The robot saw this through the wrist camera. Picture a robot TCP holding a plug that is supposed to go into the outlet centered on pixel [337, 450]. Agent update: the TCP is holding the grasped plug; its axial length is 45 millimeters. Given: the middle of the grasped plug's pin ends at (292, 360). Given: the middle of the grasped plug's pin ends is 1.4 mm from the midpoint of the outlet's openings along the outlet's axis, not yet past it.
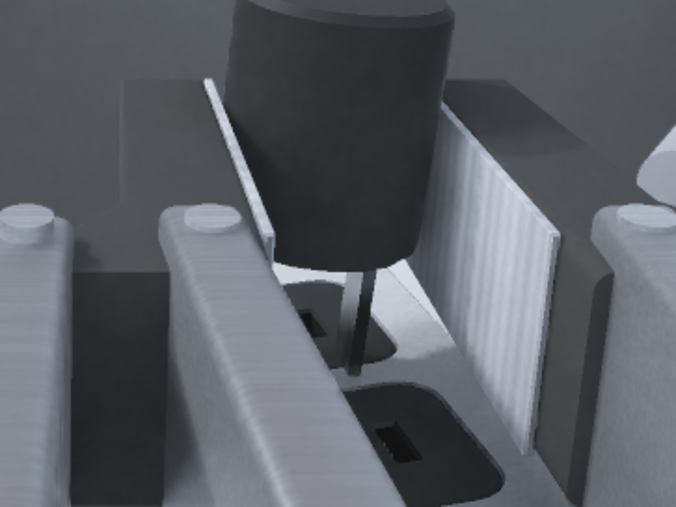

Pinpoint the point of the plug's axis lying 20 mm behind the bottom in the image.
(315, 202)
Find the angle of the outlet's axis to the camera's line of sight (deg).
58
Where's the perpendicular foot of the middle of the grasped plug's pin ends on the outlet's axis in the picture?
(336, 438)
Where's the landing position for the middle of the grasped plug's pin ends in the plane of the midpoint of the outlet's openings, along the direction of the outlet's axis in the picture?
(293, 371)
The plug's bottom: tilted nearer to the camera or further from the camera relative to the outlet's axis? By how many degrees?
1° further
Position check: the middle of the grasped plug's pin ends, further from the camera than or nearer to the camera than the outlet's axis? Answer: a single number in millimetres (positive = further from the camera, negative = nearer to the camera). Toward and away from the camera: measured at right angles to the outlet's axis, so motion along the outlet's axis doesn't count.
16
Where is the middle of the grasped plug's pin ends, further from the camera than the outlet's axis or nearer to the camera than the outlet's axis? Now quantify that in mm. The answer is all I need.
16 mm further
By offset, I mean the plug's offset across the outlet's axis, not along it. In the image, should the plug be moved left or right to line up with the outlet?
Right
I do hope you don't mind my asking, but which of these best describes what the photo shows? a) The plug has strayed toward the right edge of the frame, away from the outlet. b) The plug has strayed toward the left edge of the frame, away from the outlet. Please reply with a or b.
b
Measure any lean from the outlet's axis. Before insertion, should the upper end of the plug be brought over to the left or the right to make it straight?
left
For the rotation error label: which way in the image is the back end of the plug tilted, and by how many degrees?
Right, 10°
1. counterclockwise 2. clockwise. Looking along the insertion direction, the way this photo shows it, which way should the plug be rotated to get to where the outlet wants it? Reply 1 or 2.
1
